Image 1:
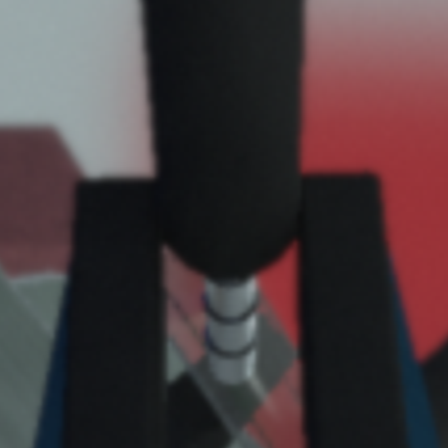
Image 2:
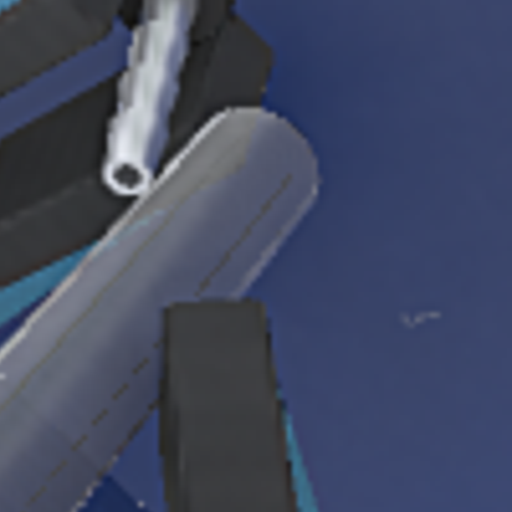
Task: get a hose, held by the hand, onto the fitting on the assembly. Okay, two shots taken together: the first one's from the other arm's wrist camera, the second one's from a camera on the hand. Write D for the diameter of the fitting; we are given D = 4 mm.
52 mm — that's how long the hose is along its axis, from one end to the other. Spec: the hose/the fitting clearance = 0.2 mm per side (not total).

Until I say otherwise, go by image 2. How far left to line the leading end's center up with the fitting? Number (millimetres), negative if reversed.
8
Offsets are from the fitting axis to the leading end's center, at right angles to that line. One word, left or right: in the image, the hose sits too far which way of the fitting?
right
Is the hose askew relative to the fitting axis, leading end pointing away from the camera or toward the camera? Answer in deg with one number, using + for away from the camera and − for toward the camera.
8
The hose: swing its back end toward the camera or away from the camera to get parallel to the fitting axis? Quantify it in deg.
Away, 8°
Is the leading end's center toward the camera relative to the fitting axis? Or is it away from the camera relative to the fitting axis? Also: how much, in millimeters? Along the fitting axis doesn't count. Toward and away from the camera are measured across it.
Toward, 4 mm
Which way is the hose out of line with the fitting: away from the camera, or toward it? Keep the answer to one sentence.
It is out of line toward the camera.
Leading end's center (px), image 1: x=185, y=269
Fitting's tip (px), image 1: x=232, y=364
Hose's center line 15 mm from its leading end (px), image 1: x=246, y=365
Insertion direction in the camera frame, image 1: [-0.03, -0.65, -0.76]
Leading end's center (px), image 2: x=258, y=165
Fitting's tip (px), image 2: x=127, y=176
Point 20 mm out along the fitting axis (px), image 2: x=76, y=389
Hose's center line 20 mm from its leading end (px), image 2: x=132, y=315
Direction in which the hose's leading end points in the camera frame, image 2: [0.45, -0.35, 0.82]
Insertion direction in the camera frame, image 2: [0.19, -0.55, 0.81]
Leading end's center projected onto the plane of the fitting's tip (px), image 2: x=260, y=151
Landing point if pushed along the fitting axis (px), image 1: x=184, y=260
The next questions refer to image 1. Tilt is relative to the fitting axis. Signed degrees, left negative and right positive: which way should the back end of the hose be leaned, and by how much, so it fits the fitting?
-18°
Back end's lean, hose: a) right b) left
a
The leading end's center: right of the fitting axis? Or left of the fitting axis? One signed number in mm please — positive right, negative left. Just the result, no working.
-3
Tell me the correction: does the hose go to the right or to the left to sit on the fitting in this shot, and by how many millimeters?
To the right, 3 millimeters
